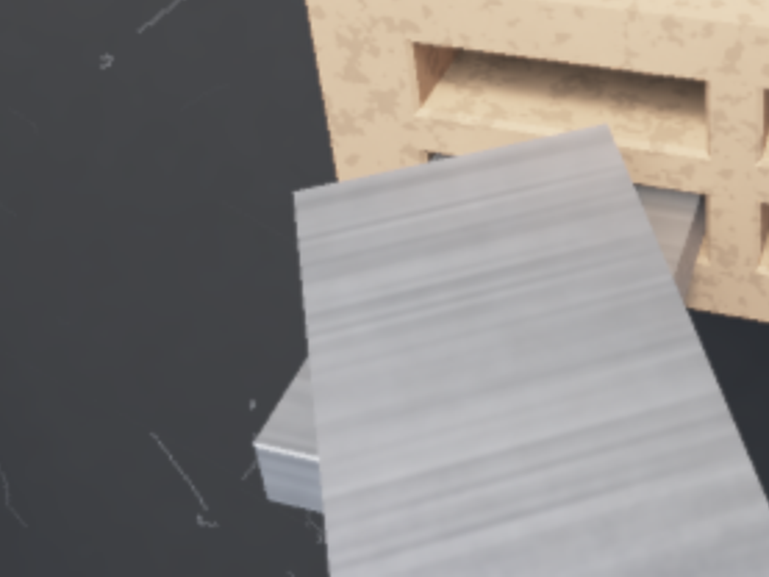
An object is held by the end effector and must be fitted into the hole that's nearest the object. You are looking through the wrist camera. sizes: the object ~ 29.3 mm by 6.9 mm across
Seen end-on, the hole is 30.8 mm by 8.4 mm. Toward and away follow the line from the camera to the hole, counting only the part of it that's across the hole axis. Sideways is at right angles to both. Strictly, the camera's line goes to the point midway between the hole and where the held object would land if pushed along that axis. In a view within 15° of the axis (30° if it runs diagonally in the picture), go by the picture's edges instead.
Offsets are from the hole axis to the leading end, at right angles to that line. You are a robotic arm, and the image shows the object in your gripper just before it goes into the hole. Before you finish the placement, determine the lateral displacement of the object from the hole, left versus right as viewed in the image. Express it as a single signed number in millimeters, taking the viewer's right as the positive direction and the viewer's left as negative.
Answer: -4.3 mm
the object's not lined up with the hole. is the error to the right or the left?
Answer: to the left
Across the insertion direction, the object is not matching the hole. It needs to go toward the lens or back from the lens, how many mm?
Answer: Toward the lens, 4.0 mm.
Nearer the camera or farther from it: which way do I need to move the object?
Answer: Nearer the camera.
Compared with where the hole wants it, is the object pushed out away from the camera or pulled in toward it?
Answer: Pushed out
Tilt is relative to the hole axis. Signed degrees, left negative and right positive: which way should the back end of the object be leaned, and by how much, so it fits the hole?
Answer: -30°
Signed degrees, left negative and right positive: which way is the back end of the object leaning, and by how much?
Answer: +30°
